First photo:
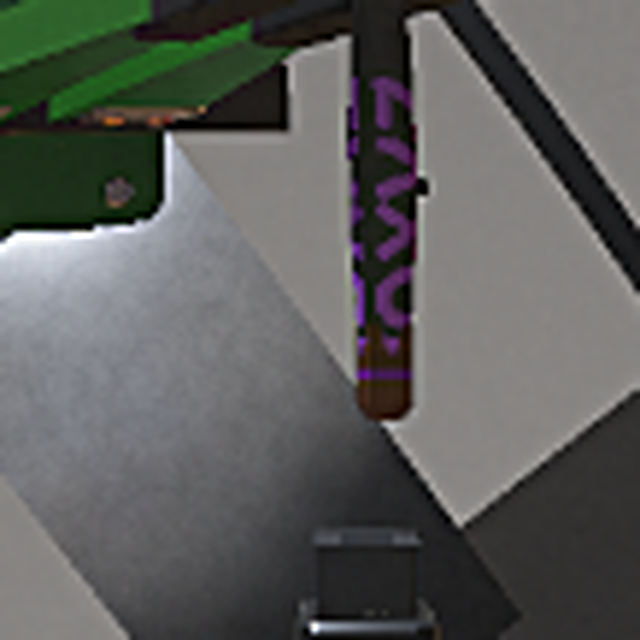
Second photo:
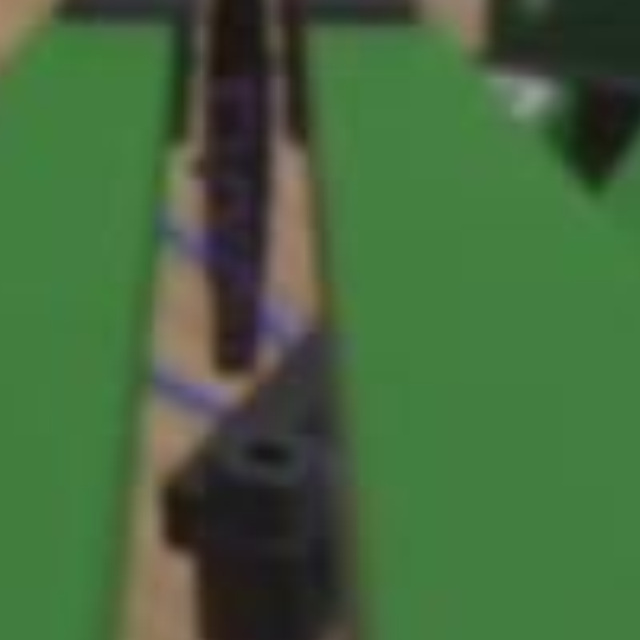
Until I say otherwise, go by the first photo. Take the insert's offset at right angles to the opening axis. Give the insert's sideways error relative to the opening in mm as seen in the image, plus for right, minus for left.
+1.8 mm
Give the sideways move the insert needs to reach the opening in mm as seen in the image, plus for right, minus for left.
-1.8 mm
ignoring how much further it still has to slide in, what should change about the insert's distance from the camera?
make it closer
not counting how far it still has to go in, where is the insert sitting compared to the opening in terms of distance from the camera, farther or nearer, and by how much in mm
farther, 2.6 mm
